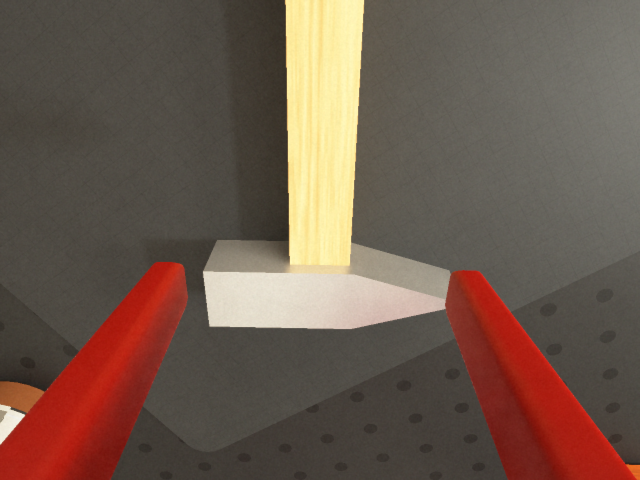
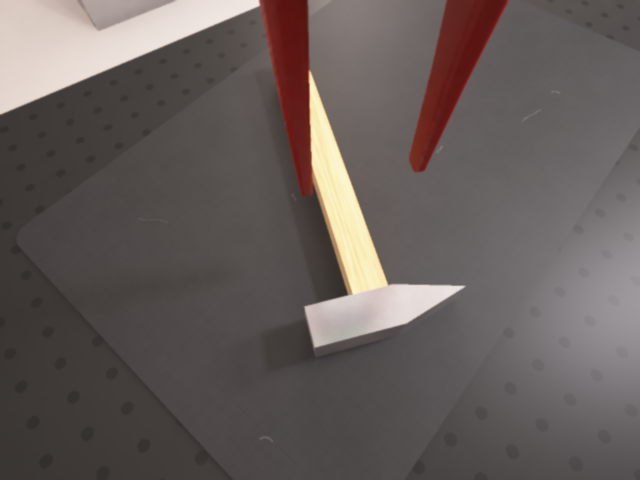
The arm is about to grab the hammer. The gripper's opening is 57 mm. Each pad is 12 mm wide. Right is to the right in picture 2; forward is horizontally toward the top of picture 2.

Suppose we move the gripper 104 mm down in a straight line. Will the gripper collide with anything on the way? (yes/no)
yes
